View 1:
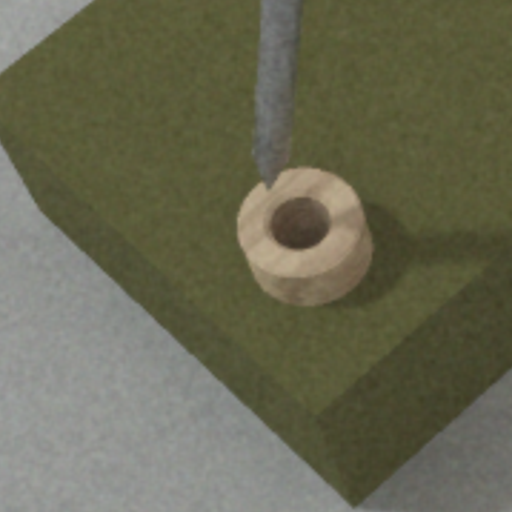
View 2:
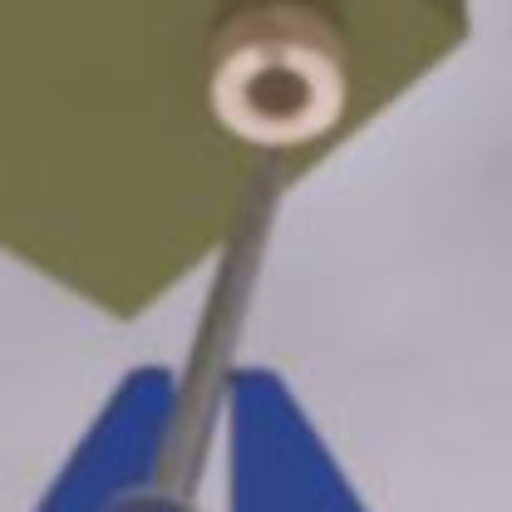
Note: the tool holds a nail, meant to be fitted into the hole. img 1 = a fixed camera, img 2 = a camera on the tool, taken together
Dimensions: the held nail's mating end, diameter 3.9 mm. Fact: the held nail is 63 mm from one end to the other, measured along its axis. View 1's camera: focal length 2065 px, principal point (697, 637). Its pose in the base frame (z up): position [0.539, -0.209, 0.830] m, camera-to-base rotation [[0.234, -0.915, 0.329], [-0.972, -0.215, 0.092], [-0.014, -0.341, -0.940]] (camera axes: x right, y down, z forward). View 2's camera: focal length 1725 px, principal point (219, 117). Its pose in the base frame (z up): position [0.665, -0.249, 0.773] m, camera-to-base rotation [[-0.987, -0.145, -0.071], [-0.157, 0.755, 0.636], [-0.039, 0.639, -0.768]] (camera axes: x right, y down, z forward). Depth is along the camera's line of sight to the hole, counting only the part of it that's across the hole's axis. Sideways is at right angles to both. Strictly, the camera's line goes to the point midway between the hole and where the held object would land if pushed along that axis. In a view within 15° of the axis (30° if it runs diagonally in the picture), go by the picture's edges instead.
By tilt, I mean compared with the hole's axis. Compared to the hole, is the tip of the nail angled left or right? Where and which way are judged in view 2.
Right.
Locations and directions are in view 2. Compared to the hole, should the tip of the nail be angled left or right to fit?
Left.
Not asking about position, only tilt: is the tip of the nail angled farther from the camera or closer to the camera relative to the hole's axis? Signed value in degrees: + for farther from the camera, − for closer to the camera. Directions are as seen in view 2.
14
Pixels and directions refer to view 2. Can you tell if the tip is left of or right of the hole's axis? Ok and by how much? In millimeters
left, 0.1 mm
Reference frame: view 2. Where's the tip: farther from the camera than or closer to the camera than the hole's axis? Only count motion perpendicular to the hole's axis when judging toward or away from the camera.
farther
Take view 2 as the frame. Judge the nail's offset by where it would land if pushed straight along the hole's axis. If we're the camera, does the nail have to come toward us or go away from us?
toward us
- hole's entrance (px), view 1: (299, 220)
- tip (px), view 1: (268, 188)
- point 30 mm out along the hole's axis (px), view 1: (239, 56)
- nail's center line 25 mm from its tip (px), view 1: (281, 28)
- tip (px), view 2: (275, 149)
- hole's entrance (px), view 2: (277, 95)
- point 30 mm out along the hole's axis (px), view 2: (273, 298)
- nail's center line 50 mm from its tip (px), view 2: (187, 433)
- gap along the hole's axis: 6.2 mm
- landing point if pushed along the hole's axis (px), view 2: (276, 111)
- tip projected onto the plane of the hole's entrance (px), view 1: (280, 218)
